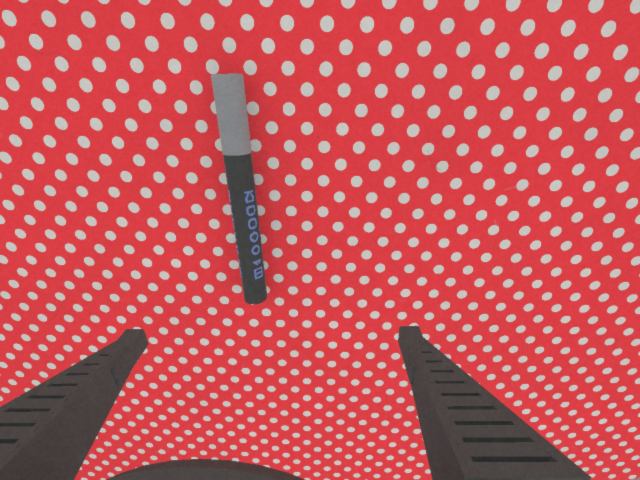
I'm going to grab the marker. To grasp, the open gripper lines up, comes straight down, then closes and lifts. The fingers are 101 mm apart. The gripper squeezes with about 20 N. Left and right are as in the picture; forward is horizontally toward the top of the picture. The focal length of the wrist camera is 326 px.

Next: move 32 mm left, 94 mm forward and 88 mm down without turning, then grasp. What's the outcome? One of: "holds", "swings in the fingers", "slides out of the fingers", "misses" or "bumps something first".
holds
